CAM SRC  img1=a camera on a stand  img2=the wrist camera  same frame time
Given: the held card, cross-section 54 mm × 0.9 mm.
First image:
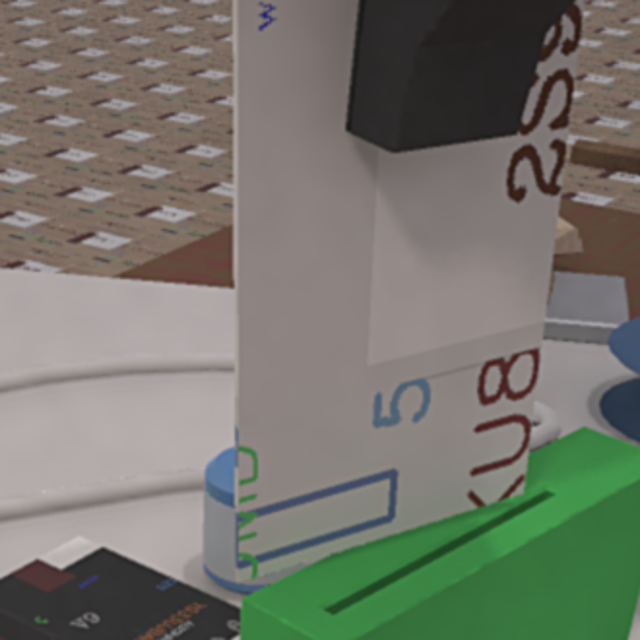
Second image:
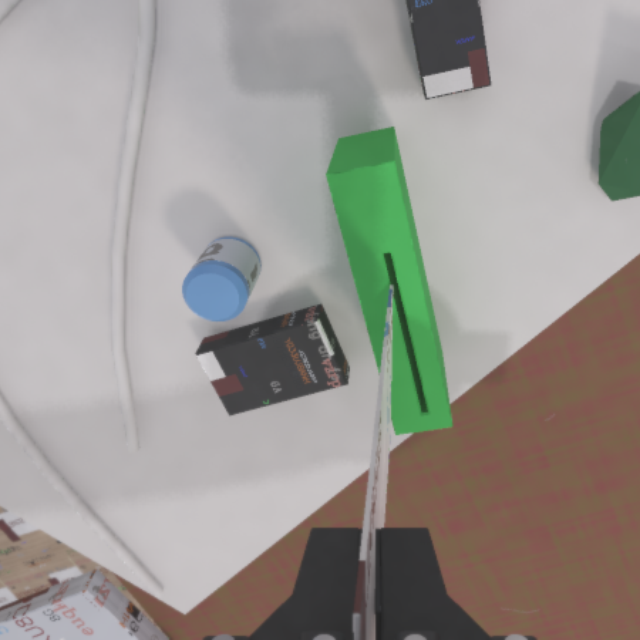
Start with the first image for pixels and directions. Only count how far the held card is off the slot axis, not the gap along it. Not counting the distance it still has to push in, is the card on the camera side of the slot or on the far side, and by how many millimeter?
On the camera side, 2.1 mm.
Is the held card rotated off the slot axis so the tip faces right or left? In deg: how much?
right, 3°
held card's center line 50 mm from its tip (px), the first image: [408, 195]
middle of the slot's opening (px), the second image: [407, 338]
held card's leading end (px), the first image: [386, 535]
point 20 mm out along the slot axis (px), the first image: [465, 423]
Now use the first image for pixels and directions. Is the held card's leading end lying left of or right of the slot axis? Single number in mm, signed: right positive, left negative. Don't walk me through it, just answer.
-9.4
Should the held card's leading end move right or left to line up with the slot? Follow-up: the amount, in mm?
right, 9.4 mm
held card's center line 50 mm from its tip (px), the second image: [376, 518]
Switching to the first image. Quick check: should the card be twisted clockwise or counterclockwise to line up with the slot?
counterclockwise
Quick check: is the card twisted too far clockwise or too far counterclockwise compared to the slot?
clockwise
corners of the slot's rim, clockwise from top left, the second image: [383, 255], [390, 254], [428, 412], [421, 413]
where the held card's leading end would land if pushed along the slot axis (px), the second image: [390, 362]
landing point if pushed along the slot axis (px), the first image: [385, 544]
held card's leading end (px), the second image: [390, 366]
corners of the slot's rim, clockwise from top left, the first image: [324, 605], [545, 487], [555, 491], [334, 611]
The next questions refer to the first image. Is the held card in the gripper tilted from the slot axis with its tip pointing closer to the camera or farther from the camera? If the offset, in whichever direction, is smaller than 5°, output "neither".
neither
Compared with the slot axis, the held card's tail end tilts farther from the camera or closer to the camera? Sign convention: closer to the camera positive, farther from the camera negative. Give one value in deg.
-2
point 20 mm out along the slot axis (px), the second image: [409, 384]
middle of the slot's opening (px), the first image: [447, 545]
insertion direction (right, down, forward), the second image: [0.04, -0.37, 0.93]
